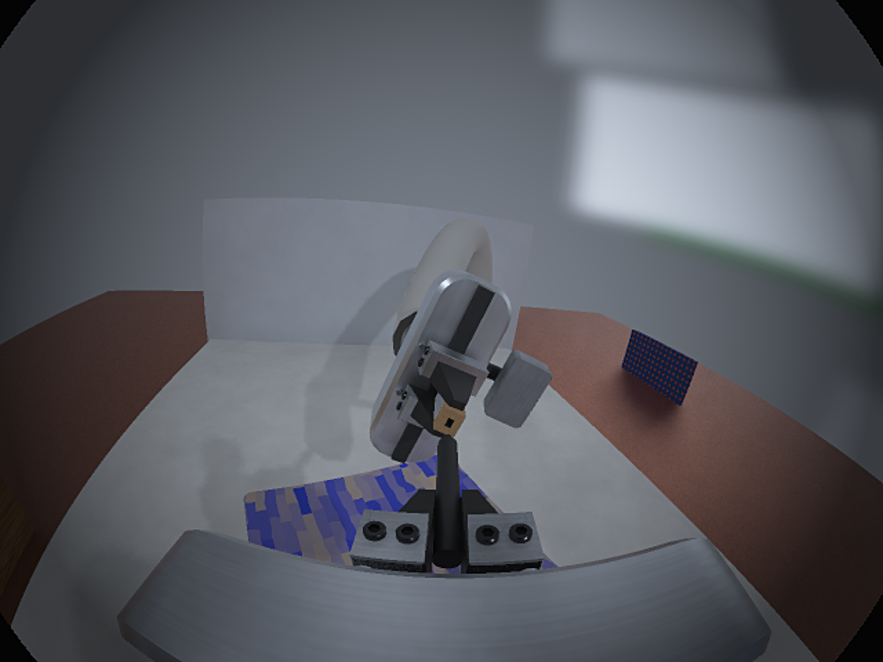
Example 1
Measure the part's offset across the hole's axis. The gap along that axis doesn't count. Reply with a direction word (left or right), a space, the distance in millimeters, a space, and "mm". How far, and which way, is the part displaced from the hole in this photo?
left 1 mm
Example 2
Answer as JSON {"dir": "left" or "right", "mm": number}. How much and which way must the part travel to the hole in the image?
{"dir": "right", "mm": 1}
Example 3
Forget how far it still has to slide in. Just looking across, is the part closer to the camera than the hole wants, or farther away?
farther away
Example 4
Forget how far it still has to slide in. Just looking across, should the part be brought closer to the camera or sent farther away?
closer
